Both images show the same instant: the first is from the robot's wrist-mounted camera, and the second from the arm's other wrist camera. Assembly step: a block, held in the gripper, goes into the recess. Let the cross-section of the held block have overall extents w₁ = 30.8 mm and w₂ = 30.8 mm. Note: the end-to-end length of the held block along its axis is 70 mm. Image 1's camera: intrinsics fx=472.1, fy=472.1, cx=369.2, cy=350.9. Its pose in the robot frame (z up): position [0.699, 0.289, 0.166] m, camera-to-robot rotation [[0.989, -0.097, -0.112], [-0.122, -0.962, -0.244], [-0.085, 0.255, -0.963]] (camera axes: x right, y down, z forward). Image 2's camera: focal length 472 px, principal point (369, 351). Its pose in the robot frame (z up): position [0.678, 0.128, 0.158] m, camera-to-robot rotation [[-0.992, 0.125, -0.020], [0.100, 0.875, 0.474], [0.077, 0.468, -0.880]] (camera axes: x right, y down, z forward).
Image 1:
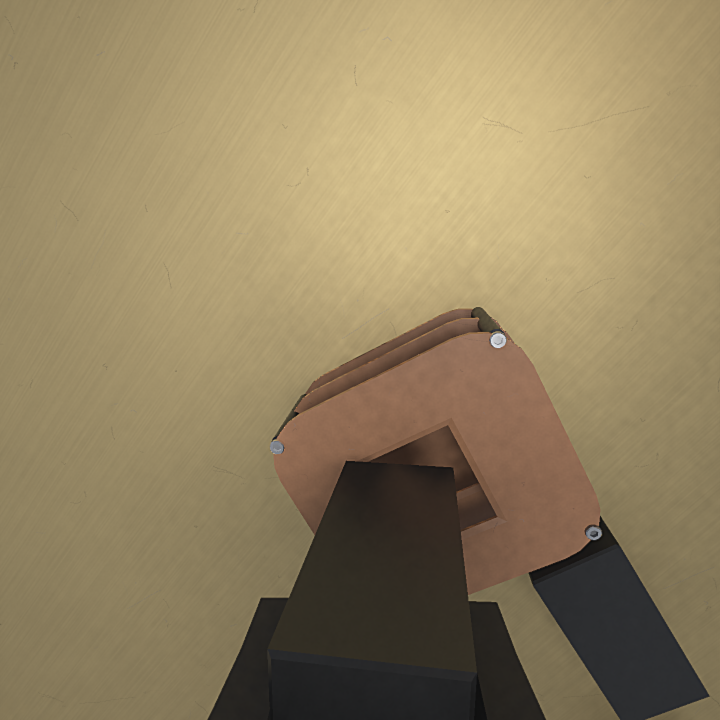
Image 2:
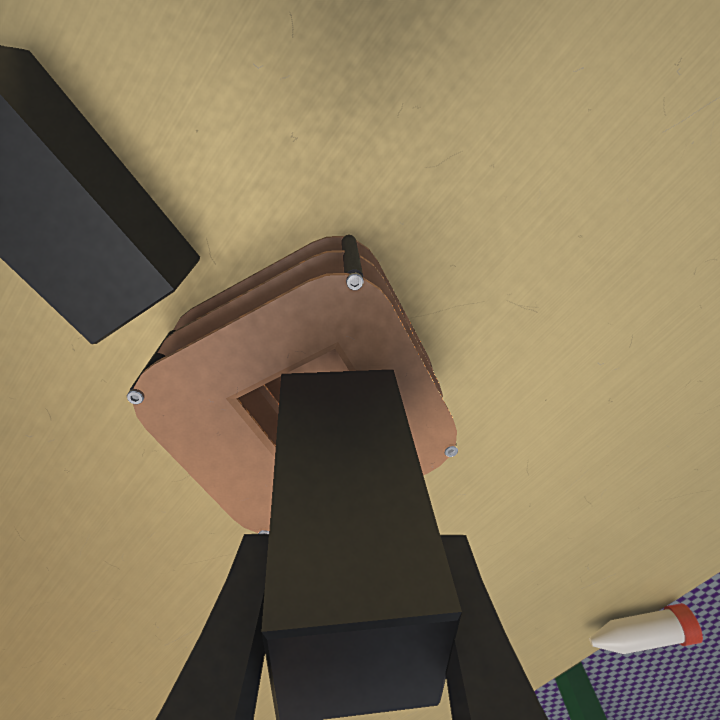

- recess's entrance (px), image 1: (422, 495)
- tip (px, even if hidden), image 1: (397, 511)
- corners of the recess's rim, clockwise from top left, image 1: (347, 472), (448, 426), (498, 518), (399, 559)
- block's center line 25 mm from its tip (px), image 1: (391, 565)
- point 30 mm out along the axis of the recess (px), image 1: (425, 565)
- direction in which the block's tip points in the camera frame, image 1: [0.12, -0.19, 0.97]
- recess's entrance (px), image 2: (314, 416)
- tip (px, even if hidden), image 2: (338, 413)
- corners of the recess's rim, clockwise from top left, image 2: (235, 400), (335, 350), (387, 432), (295, 474)
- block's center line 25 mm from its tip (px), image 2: (344, 477)
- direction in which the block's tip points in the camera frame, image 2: [-0.11, -0.53, 0.84]
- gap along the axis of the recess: 3.5 mm
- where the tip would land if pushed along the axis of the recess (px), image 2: (338, 406)
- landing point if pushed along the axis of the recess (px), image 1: (398, 505)
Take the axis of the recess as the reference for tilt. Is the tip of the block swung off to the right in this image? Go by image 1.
Yes.
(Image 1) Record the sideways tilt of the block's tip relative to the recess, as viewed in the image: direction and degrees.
Right, 2°
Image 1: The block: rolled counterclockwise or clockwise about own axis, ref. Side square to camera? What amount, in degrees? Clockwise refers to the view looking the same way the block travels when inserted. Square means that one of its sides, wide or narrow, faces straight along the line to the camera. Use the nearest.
5° counterclockwise
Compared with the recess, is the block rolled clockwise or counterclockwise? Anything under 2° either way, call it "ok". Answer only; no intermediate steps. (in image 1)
clockwise
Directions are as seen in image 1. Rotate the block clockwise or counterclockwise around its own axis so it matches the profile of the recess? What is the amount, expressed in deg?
29° counterclockwise
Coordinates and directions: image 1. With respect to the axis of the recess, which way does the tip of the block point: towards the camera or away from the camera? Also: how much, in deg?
4° away
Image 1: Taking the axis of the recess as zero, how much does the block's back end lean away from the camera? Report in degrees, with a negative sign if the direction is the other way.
-4
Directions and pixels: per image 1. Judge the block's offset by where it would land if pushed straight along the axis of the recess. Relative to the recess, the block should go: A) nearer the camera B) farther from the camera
A
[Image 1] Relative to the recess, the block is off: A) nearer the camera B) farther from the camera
B
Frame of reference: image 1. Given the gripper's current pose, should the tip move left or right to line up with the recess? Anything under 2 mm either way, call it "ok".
right
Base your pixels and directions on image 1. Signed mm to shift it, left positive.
-7.3 mm
